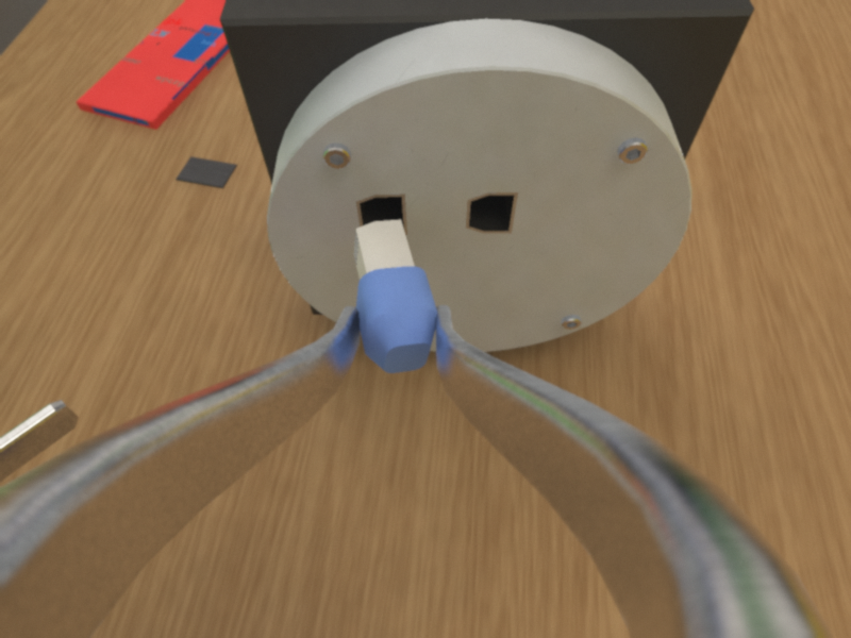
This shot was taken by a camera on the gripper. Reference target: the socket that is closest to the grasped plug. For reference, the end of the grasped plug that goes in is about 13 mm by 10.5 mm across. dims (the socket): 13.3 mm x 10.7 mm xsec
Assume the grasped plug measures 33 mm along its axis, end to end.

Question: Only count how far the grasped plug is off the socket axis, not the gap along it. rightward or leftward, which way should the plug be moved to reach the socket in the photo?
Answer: rightward

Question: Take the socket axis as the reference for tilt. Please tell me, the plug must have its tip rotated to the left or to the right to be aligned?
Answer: To the right.

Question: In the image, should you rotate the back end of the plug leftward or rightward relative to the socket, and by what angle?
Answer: Leftward, 13°

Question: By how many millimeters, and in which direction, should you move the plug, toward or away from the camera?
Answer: 4.6 mm away from the camera

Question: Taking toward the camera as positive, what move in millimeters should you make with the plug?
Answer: -4.6 mm

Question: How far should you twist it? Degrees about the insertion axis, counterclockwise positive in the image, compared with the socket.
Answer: +10

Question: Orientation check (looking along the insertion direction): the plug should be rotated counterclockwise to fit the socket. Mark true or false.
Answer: True
